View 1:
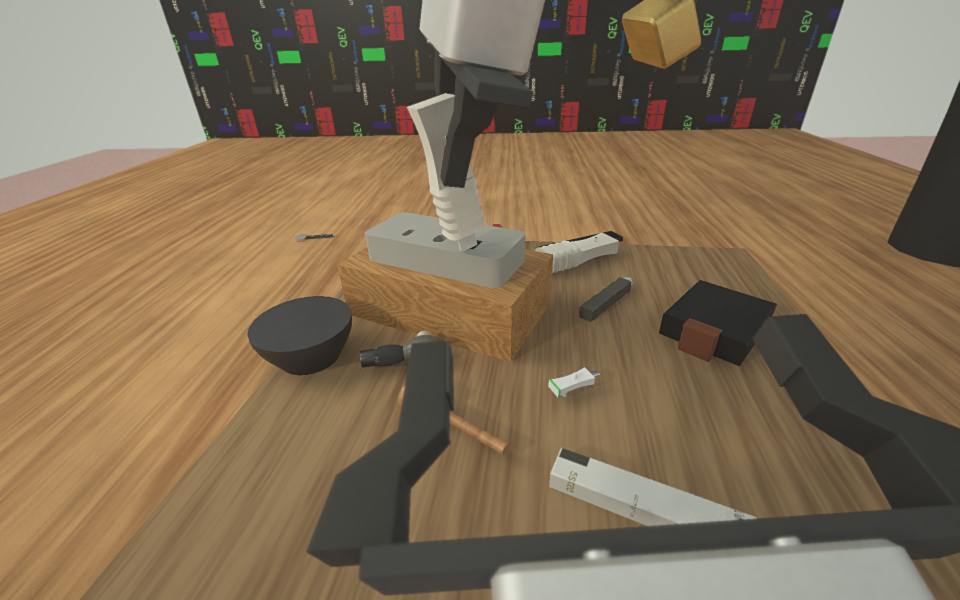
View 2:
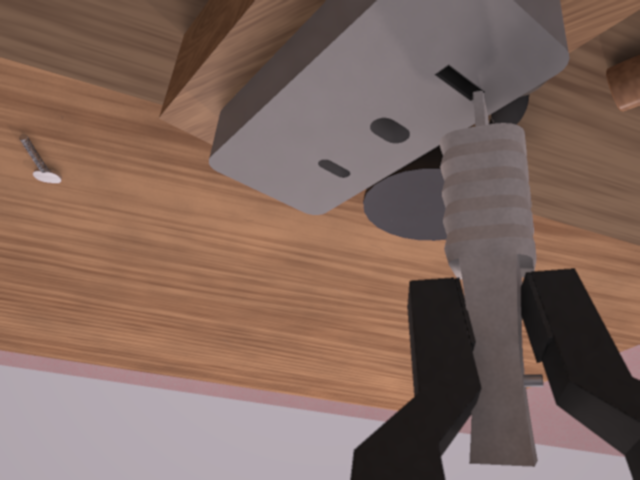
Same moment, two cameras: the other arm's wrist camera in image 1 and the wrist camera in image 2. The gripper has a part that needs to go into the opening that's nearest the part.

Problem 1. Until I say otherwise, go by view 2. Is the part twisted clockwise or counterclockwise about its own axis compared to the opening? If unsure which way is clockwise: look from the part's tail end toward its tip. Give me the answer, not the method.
clockwise
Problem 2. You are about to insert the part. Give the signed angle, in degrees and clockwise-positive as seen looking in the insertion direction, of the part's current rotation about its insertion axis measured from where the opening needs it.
+32°
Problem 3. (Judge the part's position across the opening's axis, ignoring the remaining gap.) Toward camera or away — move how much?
6.1 mm toward the camera.
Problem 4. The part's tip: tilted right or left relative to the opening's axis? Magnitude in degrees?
left, 1°
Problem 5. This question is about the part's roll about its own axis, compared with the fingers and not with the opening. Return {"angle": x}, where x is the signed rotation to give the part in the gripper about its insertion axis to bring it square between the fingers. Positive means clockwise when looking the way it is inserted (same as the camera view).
{"angle": 19}
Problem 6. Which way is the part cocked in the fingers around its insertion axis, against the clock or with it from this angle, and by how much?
Against the clock, 19°
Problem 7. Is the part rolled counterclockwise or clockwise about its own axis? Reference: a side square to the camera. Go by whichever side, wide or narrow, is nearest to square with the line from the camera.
counterclockwise
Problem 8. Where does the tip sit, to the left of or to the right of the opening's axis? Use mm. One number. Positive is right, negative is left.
+4.6
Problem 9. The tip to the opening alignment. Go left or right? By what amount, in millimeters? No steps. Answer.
left, 4.6 mm
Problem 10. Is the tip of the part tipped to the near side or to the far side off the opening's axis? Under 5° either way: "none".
near side
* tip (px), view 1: [468, 247]
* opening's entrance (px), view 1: [474, 244]
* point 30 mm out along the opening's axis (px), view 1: [473, 196]
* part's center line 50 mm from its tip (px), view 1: [448, 166]
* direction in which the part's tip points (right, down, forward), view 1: [0.20, 0.78, 0.59]
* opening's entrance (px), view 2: [460, 83]
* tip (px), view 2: [480, 102]
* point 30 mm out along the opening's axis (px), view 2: [463, 186]
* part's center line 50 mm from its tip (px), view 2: [494, 301]
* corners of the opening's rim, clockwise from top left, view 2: [437, 74], [448, 66], [481, 92], [470, 99]
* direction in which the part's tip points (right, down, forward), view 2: [0.02, -0.95, 0.31]
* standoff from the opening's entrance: 1.2 mm
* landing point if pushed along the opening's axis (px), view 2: [480, 98]
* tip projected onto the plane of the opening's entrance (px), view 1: [468, 249]
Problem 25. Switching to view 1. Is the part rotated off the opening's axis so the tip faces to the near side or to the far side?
far side
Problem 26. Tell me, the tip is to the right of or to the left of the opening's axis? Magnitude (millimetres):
left, 3.8 mm
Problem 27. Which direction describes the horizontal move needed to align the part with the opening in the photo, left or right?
Right
